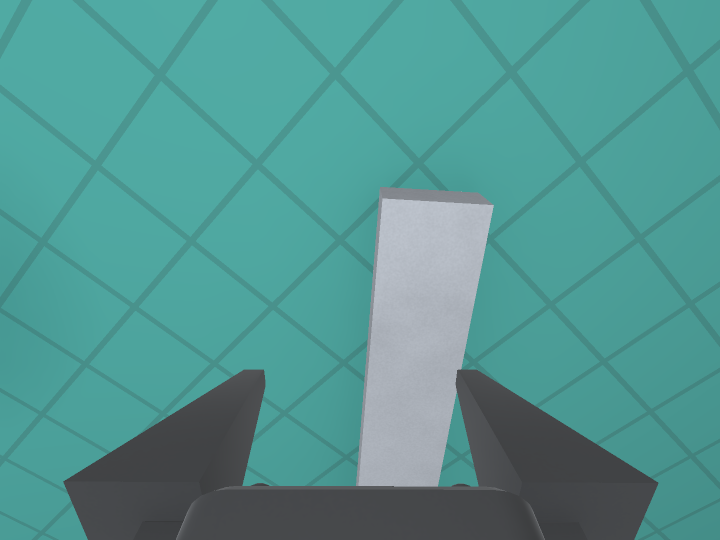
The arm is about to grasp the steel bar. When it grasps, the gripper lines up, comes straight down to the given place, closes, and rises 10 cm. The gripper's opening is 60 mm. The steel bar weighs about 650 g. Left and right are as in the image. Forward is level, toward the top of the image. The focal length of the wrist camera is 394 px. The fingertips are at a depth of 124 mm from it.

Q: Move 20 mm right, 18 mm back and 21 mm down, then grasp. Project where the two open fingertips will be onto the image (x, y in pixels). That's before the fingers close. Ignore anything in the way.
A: [334, 379] and [492, 380]

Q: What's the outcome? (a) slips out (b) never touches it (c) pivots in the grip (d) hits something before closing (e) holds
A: e

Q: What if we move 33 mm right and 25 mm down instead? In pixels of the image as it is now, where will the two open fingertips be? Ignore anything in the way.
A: [369, 333] and [531, 333]
